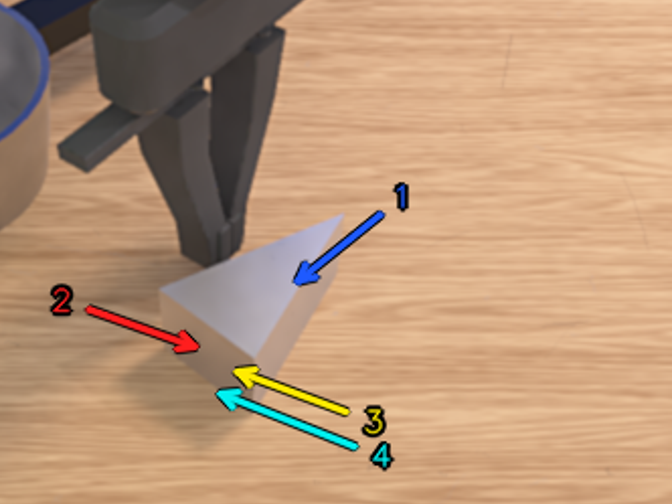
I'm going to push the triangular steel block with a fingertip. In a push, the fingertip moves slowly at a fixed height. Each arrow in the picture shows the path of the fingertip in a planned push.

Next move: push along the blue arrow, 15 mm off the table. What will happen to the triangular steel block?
It slides along with almost no turn.
